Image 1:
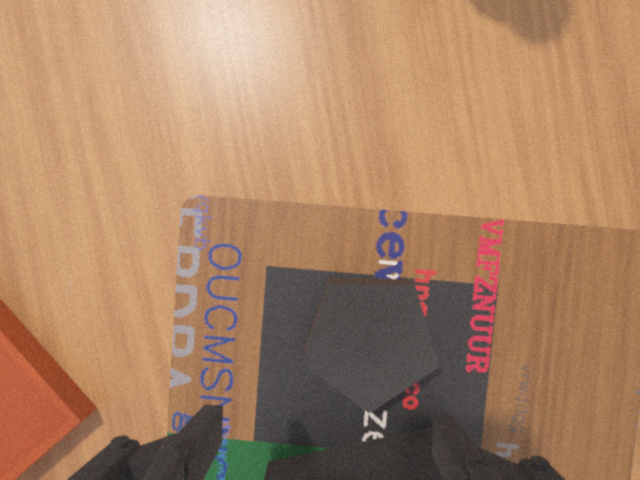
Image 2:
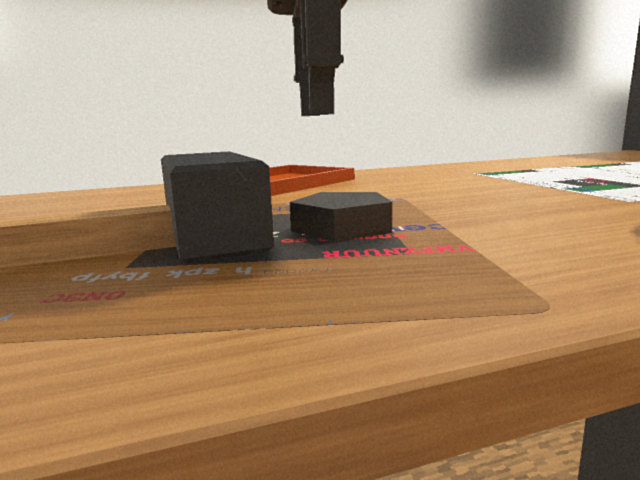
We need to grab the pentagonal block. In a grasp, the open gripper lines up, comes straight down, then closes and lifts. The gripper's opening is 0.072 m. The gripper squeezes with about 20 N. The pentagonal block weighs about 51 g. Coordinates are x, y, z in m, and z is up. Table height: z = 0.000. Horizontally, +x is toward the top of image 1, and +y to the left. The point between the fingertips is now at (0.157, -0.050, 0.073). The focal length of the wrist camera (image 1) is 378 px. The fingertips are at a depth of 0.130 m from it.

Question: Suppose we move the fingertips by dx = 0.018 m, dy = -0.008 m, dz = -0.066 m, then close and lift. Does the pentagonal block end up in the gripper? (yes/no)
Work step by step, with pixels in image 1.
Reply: Open fingertips: (275, 321) and (415, 327)
Their height above the table: 0.007 m
Way in: a finger hits the pentagonal block at (420, 347).
Answer: no
